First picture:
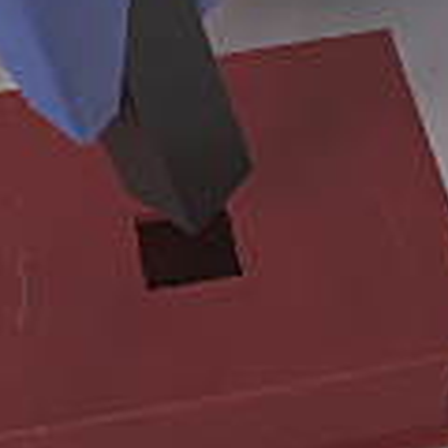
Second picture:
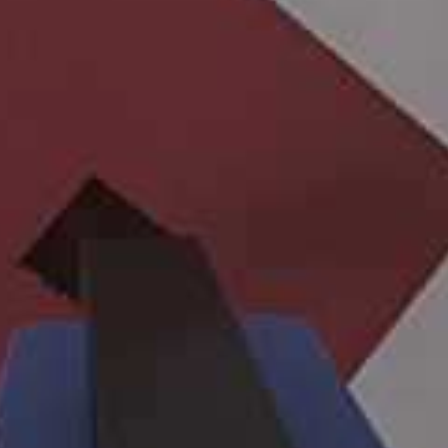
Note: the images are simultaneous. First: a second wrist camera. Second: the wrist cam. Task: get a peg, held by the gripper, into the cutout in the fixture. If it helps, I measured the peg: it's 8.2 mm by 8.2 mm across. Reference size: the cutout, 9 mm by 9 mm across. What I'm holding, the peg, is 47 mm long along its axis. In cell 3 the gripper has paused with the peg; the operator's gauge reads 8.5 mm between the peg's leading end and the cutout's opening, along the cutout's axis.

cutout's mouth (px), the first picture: [187, 243]
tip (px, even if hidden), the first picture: [190, 183]
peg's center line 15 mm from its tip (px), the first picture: [150, 87]
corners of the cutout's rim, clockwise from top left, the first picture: [133, 214], [227, 198], [244, 274], [147, 290]
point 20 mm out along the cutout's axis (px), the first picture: [170, 99]
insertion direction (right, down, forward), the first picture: [0.03, 0.63, 0.78]
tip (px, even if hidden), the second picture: [137, 288]
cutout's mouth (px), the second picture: [99, 252]
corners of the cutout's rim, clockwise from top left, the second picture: [92, 174], [178, 239], [105, 327], [17, 263]
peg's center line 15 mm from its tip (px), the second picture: [154, 353]
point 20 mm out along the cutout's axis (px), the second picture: [171, 335]
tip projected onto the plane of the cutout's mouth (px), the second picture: [109, 256]
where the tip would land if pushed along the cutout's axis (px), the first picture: [197, 240]
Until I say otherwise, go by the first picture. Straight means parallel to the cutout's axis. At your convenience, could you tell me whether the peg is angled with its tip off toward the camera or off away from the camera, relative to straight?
Away
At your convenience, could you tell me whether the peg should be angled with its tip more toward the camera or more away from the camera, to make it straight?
Toward
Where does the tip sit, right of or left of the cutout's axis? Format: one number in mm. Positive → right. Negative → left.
1
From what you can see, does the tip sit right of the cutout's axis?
yes
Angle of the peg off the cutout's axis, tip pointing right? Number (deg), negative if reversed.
9
